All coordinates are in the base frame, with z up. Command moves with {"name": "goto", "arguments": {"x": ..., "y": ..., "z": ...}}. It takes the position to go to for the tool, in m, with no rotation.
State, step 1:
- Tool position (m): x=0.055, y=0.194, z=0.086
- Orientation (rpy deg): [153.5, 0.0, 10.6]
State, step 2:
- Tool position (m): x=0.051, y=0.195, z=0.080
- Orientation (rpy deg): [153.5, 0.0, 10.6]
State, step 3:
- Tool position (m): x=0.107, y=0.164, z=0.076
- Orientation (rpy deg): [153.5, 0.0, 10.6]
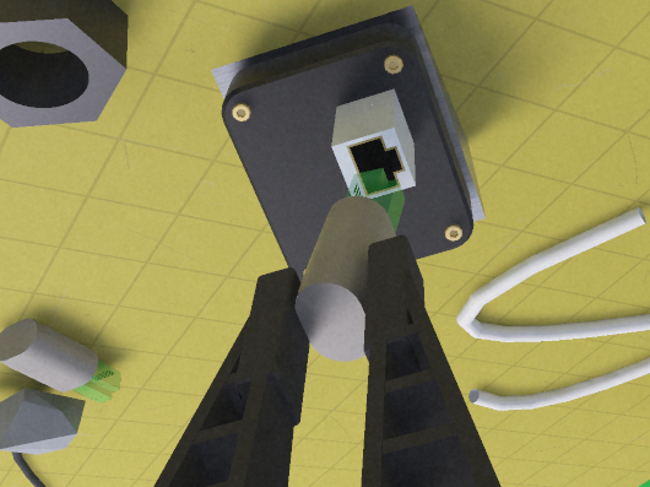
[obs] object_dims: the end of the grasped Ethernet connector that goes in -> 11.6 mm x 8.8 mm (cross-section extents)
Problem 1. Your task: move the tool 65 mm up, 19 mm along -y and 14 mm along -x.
{"name": "goto", "arguments": {"x": 0.093, "y": 0.145, "z": 0.141}}
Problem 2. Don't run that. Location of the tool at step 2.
x=0.051, y=0.195, z=0.080
